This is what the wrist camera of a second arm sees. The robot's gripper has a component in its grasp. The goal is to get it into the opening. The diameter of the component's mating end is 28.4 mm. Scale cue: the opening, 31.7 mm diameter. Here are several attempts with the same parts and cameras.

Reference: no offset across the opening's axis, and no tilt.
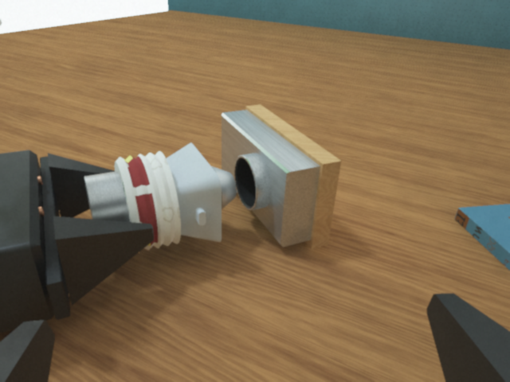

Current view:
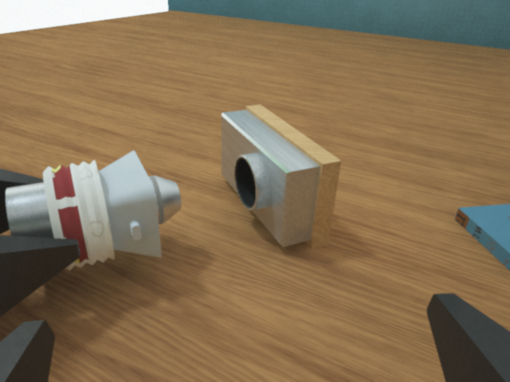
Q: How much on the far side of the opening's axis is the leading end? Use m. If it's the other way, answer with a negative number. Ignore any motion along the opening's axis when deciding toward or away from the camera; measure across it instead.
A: -0.0054
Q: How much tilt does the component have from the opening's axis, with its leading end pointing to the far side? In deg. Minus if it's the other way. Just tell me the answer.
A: 0
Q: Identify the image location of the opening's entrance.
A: (244, 183)
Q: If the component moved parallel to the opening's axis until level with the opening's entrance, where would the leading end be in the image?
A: (247, 182)
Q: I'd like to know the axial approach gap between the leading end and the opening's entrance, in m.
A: 0.0460 m
